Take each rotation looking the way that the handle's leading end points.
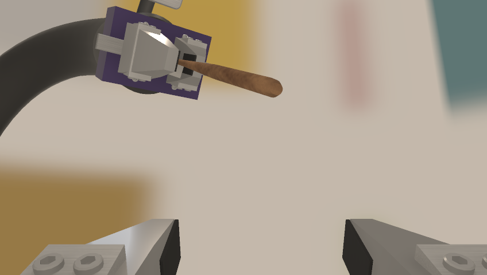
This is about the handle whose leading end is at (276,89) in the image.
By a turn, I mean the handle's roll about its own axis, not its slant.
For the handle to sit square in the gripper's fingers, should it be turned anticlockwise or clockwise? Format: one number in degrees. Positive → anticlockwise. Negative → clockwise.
-5
